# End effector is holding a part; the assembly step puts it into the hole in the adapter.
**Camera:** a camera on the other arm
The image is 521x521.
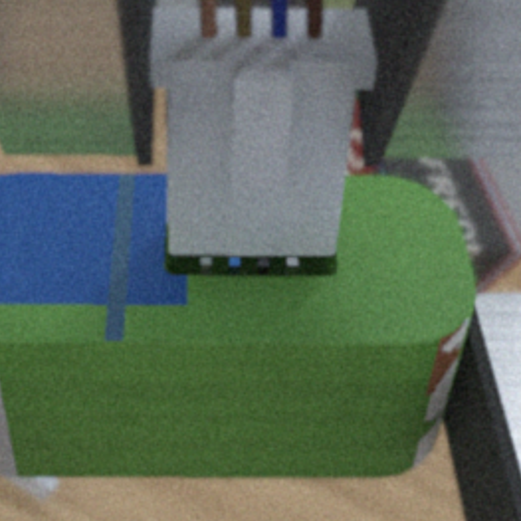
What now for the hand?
It's lined up and straight, so slide it straight in.
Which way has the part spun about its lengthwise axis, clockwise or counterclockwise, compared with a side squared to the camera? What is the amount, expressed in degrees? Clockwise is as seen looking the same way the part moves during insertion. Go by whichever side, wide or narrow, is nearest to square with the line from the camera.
4 degrees counterclockwise
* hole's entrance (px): (250, 246)
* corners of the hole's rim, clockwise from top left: (165, 218), (331, 219), (339, 276), (163, 275)
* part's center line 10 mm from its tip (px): (257, 121)
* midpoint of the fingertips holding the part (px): (256, 85)
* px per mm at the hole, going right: 14.7
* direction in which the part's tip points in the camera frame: [-0.01, 0.77, 0.64]
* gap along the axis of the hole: 1.4 mm
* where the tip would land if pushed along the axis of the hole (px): (250, 246)
